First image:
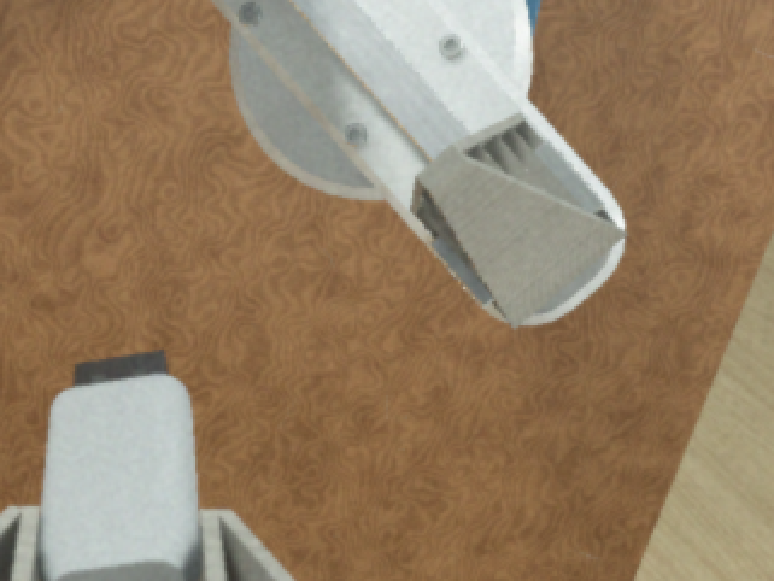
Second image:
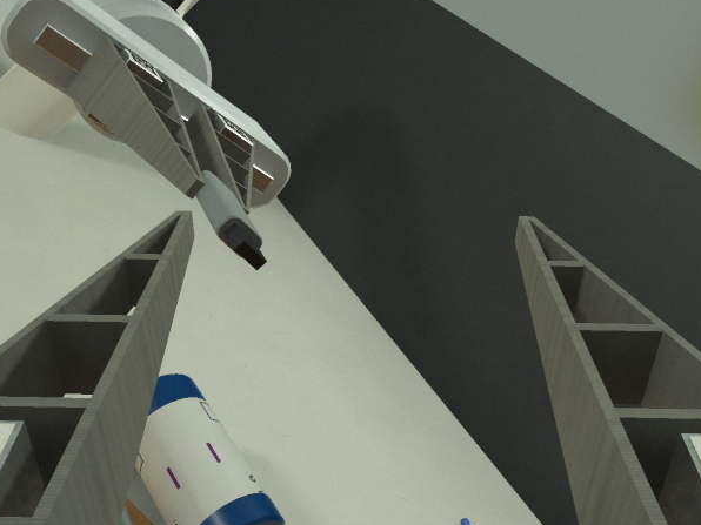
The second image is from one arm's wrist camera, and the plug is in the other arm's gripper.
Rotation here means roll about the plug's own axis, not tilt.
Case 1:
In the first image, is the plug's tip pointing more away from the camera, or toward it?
away
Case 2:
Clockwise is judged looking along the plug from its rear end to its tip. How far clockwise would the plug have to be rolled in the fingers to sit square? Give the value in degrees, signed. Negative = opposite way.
10.9
